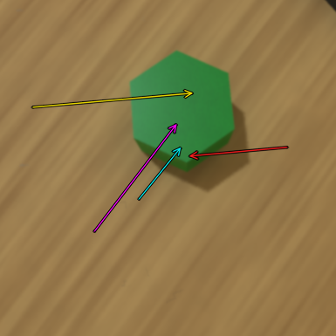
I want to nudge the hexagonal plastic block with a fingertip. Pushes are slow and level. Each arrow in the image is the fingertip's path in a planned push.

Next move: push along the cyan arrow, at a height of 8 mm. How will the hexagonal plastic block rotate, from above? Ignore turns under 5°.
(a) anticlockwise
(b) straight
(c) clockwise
a
